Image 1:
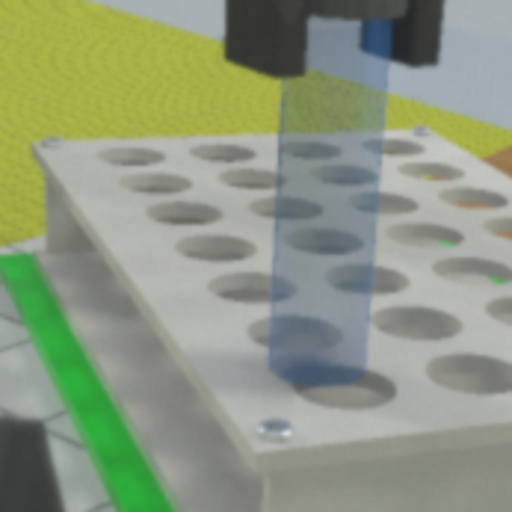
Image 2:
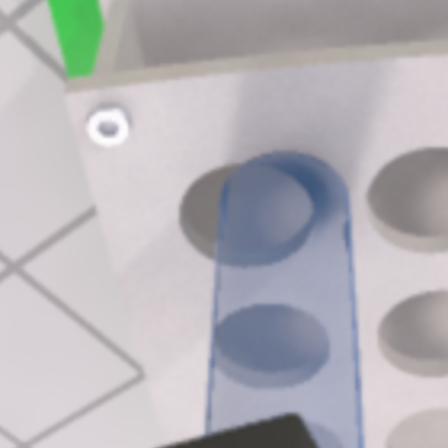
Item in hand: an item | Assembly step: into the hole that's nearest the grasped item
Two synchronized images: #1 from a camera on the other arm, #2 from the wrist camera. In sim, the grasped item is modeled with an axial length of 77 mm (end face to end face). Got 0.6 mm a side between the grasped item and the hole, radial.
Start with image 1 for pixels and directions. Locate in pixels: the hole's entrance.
(344, 387)
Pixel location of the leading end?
(316, 369)
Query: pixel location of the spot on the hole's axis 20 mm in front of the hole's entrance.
(351, 290)
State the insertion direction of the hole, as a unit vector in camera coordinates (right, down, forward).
[-0.07, 0.92, 0.38]
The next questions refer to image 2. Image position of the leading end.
(285, 200)
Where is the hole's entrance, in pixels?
(246, 217)
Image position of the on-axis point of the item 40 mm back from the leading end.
(284, 397)
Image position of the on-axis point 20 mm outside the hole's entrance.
(242, 306)
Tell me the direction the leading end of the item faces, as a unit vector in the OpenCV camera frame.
[0.00, -0.80, 0.60]
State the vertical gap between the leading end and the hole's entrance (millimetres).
1.3 mm
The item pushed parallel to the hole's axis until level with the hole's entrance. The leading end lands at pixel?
(285, 195)
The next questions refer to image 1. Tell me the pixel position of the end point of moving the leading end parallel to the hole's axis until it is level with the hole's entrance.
(316, 376)
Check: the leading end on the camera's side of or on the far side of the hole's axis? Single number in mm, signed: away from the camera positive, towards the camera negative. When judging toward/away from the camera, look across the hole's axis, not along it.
4.4
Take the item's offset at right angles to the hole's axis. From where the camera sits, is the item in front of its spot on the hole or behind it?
behind
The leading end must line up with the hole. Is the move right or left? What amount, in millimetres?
right, 5.7 mm
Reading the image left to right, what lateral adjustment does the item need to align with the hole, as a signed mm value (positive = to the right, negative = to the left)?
+5.7 mm
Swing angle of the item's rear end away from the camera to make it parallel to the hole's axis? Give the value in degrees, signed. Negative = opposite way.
0
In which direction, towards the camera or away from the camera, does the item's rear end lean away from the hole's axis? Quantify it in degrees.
0°
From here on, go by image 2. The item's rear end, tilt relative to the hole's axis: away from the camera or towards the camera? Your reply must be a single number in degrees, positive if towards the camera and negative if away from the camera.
0
